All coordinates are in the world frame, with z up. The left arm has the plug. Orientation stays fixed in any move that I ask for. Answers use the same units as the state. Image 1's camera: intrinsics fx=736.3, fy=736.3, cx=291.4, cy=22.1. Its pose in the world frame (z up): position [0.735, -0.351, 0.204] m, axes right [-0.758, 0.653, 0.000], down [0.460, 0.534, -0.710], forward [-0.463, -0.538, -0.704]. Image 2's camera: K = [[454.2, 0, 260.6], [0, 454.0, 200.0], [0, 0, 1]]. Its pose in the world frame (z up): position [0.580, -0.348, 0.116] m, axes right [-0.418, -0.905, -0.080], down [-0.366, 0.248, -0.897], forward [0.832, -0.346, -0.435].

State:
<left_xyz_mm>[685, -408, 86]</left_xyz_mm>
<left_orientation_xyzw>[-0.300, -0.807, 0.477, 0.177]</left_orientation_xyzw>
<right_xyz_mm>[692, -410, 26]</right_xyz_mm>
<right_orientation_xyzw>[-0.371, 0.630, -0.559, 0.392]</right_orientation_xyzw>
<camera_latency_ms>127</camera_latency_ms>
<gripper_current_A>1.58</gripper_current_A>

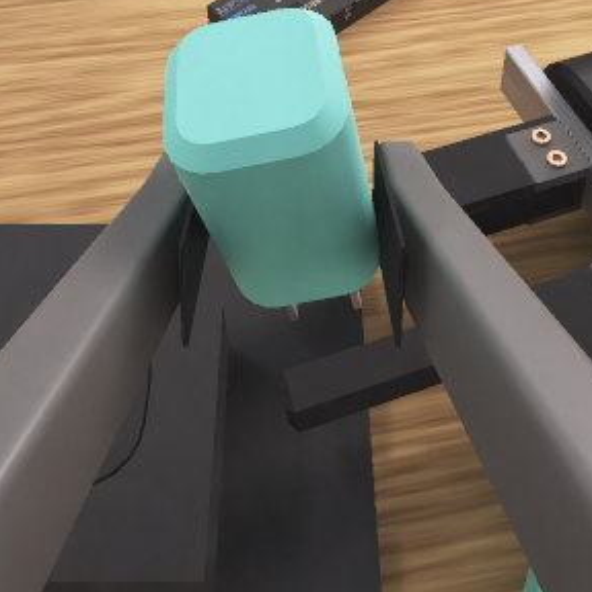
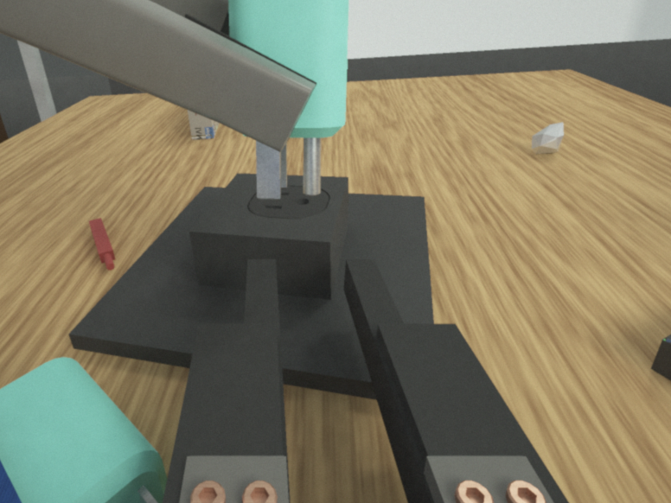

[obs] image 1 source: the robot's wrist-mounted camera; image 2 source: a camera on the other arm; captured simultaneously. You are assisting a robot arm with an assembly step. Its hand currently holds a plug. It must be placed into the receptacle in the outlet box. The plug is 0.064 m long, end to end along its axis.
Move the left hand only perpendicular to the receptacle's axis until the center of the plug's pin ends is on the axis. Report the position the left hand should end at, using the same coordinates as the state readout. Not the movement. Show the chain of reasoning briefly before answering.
Now at [685, -408, 86]
Move by [49, -24, 0]
x: 685 + 49 = 734
y: -408 - 24 = -432
z: 86 + 0 = 86
So: [734, -432, 86]
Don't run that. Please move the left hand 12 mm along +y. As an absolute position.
[685, -396, 86]
